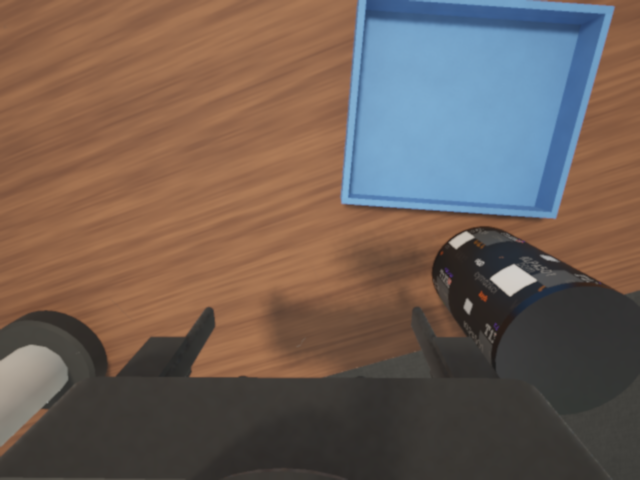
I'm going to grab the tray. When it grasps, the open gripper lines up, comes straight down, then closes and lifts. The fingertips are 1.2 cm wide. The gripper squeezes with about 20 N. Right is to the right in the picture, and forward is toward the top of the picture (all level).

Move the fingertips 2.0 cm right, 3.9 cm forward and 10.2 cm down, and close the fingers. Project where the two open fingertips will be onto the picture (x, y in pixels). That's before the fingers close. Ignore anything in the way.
(281, 200) and (410, 199)

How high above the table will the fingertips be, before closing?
0.8 cm

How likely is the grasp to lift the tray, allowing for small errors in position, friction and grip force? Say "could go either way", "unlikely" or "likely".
unlikely

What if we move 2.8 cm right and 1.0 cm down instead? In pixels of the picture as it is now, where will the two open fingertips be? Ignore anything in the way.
(275, 307) and (461, 307)

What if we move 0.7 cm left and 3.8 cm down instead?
(223, 284) and (383, 283)
